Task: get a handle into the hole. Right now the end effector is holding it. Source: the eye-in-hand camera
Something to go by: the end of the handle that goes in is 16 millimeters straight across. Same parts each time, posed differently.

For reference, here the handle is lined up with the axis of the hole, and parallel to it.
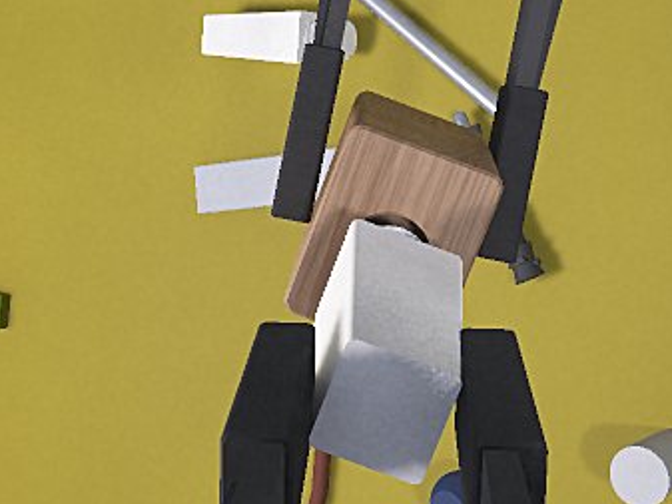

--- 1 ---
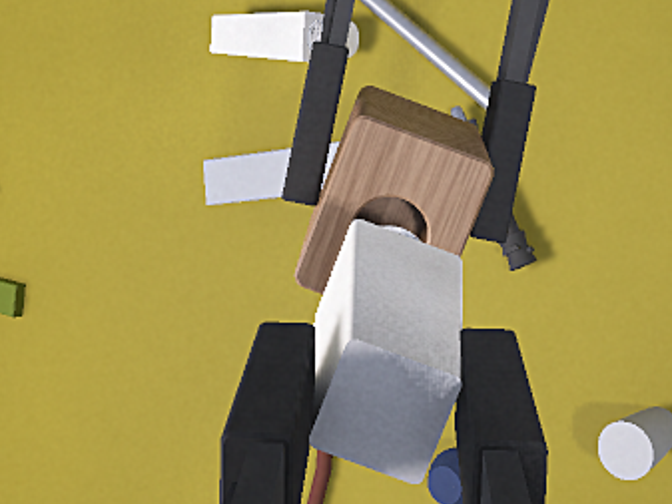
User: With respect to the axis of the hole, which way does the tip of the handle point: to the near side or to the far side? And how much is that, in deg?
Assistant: 0 degrees
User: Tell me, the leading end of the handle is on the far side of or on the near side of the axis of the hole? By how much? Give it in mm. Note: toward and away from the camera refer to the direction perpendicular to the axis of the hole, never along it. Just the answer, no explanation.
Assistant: Near side, 2.0 mm
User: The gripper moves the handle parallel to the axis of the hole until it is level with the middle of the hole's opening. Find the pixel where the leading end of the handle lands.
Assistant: (390, 225)
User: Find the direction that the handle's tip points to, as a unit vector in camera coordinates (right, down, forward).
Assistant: [0.02, -0.15, 0.99]
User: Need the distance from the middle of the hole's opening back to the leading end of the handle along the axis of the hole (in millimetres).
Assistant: 27.9 mm

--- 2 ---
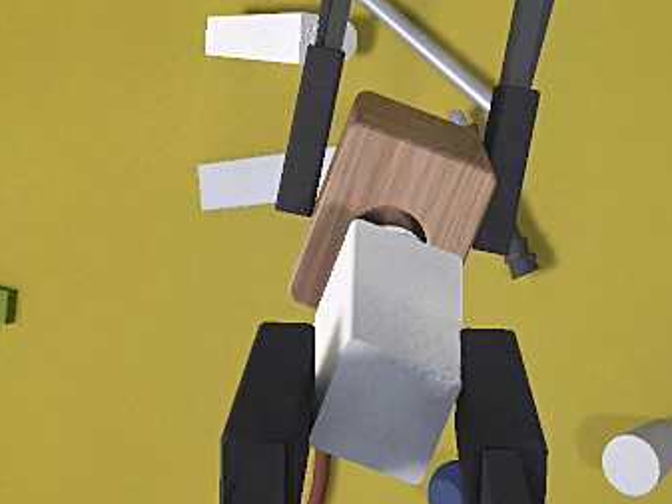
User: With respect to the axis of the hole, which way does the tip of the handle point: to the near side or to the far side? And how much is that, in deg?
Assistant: 0 degrees
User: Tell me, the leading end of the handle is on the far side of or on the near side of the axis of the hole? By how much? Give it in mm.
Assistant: Near side, 1.6 mm
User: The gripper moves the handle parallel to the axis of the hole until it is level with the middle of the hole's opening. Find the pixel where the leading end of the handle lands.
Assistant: (389, 239)
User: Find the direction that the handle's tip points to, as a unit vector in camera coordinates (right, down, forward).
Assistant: [0.02, -0.15, 0.99]
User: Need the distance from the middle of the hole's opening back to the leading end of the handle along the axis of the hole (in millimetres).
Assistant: 16.8 mm

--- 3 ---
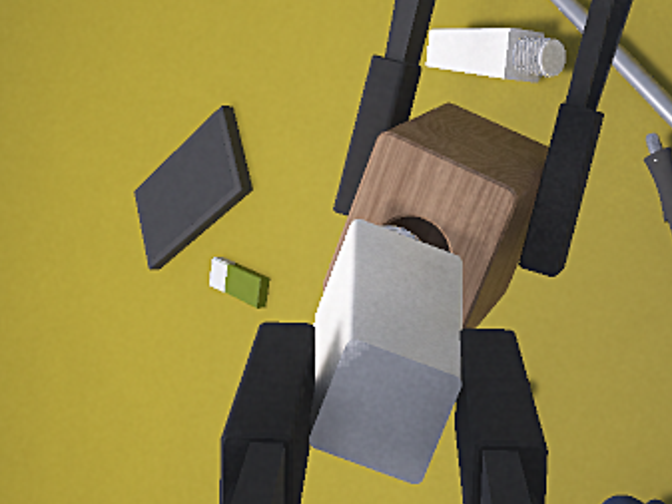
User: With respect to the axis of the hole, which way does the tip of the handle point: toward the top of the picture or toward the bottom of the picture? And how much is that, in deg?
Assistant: Up, 1 degree
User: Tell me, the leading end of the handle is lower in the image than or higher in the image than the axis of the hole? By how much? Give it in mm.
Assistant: Higher, 4.3 mm
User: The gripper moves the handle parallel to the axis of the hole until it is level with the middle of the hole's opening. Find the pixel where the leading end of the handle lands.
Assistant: (423, 236)
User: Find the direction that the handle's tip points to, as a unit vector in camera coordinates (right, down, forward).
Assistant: [0.02, -0.15, 0.99]
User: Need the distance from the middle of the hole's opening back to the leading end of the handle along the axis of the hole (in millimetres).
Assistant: 21.8 mm
